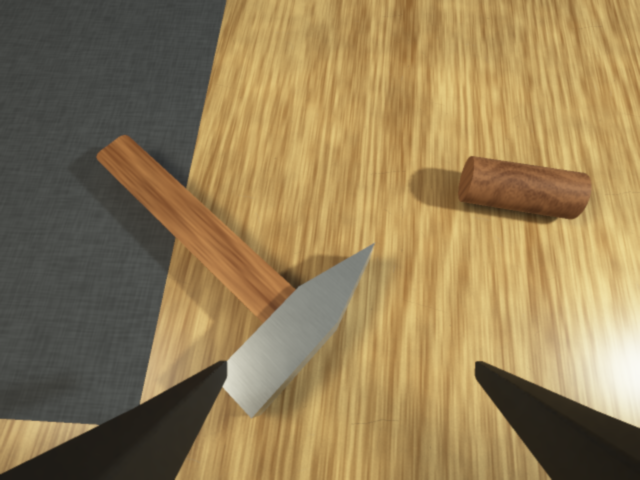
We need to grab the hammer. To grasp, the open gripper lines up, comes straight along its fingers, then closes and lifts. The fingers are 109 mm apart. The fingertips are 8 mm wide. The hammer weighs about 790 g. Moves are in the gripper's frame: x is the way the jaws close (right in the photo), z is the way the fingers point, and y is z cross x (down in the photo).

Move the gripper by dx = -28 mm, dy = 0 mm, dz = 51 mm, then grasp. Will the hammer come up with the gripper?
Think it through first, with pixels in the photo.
Open fingertips: (202, 332) and (389, 333)
Their height above the table: 28 mm
Way in: clear.
The fingers overlap it by 5 mm from their tips.
They meet a corner or a slope.
That's too steep for friction to hold.
Answer: No

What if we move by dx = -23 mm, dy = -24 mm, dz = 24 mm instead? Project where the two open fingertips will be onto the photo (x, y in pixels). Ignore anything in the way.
(193, 303) and (409, 303)

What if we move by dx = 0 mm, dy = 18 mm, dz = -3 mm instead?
(226, 411) and (477, 412)

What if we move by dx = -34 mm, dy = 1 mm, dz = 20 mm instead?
(169, 354) and (388, 354)

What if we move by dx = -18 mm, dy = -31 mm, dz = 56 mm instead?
(222, 279) and (406, 279)
